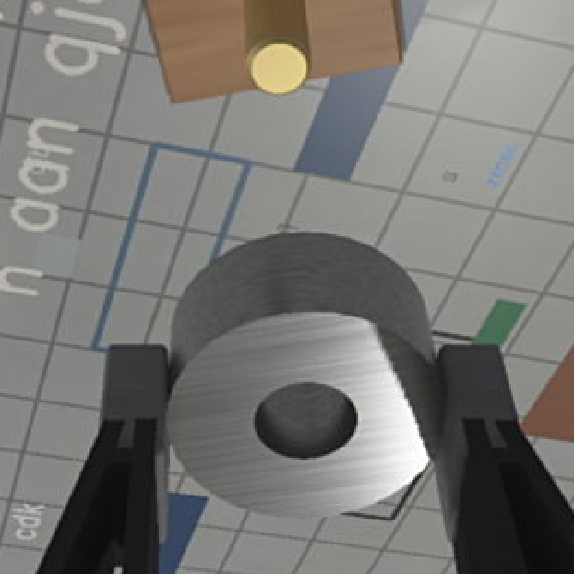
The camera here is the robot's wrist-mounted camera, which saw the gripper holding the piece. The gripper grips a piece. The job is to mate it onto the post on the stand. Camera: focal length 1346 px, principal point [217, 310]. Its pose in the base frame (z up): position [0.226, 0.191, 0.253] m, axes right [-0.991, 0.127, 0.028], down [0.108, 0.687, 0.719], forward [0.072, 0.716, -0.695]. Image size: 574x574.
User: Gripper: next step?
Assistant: It's lined up and straight, so push it straight on.

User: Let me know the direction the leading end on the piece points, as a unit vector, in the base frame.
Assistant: [-0.01, 0.14, -0.99]

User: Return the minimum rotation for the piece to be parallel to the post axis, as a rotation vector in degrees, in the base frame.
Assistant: [0, 0, 0]

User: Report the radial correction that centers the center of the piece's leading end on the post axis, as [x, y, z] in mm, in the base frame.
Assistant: [0.0, 0.1, 0.0]

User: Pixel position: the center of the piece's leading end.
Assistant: [299, 336]

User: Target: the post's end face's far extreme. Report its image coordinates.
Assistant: [280, 93]

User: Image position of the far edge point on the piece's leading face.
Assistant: [306, 430]

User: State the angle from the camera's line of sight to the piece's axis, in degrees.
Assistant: 39°

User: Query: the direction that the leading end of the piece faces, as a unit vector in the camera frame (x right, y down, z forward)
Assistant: [0.00, -0.61, 0.79]

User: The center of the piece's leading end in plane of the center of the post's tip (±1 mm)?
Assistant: no

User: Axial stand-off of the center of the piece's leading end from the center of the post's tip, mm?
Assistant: 69.2 mm

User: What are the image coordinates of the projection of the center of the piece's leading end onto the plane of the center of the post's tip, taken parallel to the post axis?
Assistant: [279, 68]
